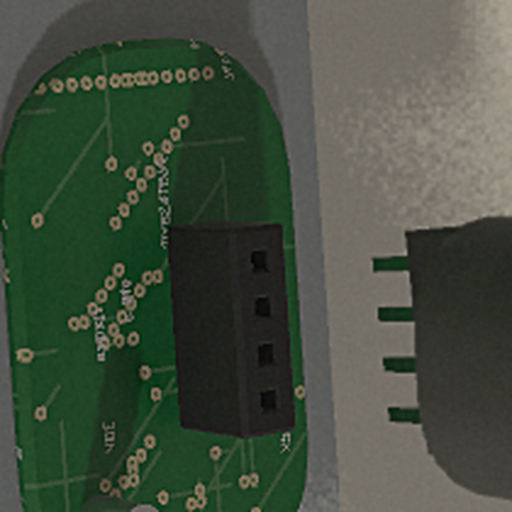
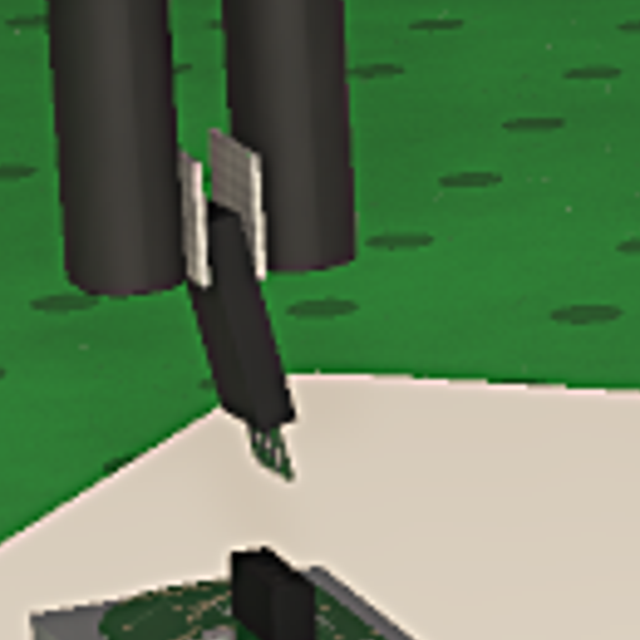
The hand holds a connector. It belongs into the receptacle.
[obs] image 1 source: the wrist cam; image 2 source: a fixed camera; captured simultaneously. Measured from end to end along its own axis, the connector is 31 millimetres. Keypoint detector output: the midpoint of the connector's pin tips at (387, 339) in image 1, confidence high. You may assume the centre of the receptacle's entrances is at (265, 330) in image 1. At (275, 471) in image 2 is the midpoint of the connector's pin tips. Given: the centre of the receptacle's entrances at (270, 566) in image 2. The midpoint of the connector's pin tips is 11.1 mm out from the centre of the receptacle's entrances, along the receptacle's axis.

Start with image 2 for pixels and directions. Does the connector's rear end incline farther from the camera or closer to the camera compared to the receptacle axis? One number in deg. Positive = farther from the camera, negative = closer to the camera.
1.6

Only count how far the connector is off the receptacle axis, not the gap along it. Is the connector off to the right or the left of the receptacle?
It's off to the right.

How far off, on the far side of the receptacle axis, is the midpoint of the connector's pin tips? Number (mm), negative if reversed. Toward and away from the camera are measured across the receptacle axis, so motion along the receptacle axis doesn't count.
0.4

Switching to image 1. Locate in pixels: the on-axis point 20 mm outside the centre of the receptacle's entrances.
(470, 351)

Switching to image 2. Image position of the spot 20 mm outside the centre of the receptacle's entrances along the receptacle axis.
(259, 396)

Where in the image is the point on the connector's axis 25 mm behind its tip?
(216, 262)

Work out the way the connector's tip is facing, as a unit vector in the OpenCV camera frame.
[0.25, 0.94, 0.23]

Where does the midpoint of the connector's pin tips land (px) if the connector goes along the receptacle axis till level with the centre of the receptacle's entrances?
(281, 565)

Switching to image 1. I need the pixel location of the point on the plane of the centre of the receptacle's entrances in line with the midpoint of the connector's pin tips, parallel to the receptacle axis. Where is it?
(279, 328)

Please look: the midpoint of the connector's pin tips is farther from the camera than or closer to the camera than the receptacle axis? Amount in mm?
Farther, 1.3 mm

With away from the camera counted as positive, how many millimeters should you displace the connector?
-1.3 mm
